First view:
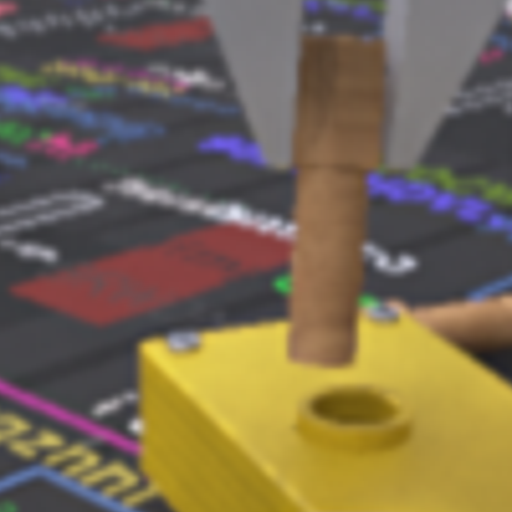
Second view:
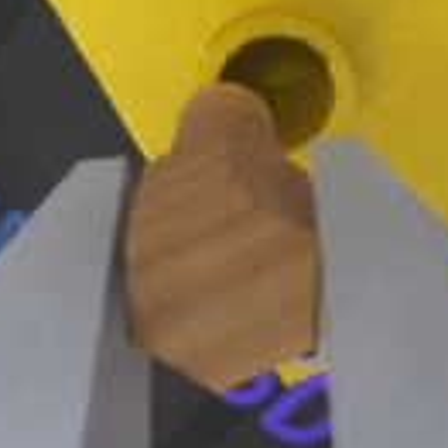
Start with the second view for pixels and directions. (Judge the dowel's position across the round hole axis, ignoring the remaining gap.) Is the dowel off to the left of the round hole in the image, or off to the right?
It's off to the left.
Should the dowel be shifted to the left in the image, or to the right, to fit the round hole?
It should be shifted to the right.
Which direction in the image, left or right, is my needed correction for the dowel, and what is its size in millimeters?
Right, 5.2 mm
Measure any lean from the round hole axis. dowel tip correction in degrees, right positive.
2
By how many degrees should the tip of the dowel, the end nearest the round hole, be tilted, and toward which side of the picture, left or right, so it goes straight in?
2° to the right
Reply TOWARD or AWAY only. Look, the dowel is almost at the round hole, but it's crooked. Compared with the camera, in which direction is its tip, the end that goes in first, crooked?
AWAY
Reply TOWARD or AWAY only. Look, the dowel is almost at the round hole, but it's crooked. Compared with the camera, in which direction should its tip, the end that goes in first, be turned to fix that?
TOWARD
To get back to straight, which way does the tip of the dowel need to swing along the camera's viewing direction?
Toward the camera
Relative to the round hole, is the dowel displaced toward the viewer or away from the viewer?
Away from the viewer
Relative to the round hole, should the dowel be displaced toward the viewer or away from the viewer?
Toward the viewer
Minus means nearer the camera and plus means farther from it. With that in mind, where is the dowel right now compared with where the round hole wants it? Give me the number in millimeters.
+1.0 mm
